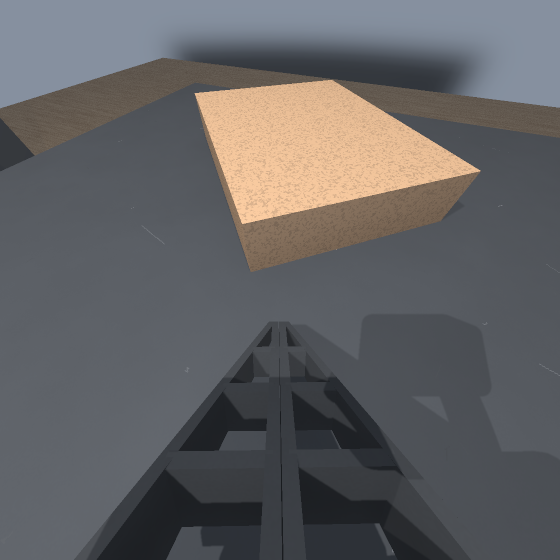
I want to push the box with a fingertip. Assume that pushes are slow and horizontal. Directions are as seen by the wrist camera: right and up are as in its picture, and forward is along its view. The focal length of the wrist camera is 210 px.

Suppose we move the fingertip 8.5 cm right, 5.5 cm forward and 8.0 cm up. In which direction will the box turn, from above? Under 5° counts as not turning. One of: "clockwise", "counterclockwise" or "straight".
counterclockwise
